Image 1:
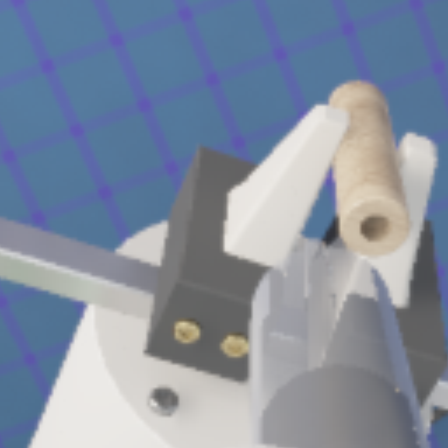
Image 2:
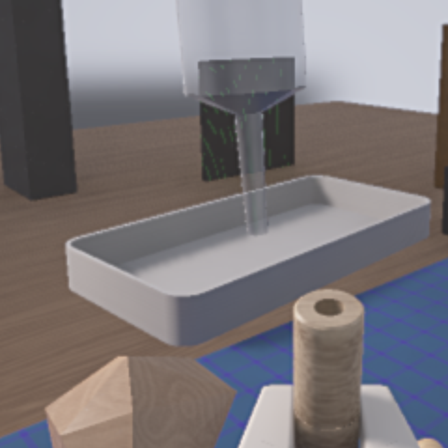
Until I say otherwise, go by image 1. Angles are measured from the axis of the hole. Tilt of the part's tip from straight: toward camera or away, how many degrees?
Away, 12°

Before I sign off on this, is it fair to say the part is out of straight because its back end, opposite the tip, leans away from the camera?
No

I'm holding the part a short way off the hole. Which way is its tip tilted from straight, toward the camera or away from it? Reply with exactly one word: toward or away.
away

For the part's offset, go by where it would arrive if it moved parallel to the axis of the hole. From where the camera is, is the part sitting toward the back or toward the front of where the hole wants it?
front

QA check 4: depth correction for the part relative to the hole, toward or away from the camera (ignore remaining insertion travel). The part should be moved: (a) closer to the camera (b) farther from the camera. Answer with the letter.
b

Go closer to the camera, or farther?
Farther.

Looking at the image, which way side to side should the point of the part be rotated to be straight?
Right

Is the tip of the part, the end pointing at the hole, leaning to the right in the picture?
No

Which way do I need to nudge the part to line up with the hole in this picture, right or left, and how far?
Right, 9 mm
